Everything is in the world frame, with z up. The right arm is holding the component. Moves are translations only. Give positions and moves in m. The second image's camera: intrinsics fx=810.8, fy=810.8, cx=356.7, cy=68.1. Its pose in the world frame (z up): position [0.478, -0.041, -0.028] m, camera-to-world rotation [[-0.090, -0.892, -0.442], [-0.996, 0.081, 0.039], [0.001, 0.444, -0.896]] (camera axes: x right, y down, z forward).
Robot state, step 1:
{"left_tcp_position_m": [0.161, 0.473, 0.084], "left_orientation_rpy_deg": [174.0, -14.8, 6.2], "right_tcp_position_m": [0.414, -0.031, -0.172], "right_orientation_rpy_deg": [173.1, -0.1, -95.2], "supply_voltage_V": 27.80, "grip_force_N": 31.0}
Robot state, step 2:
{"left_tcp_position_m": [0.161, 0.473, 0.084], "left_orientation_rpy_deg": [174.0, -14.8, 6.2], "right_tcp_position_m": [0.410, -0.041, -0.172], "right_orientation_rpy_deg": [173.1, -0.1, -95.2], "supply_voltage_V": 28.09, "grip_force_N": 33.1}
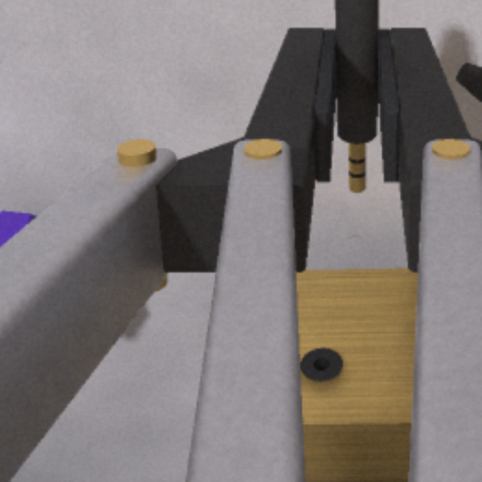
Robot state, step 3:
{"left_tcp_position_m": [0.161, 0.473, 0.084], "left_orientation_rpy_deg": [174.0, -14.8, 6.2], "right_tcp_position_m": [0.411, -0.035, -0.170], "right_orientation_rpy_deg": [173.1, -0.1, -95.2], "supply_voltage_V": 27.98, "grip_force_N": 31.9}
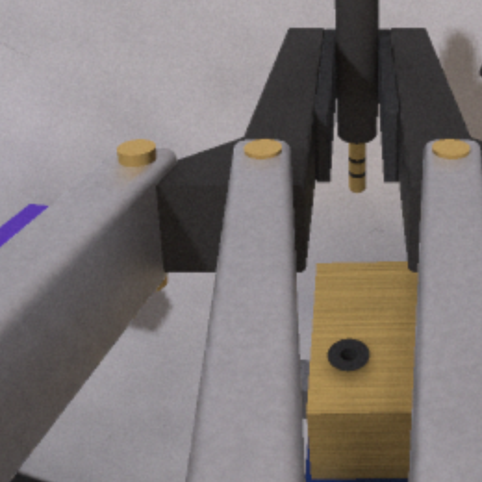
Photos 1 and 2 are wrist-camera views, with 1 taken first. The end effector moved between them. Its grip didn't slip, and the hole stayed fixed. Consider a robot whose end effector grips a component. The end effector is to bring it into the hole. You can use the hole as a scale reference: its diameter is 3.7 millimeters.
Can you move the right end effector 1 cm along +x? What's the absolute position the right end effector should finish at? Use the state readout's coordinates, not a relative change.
[0.421, -0.035, -0.170]
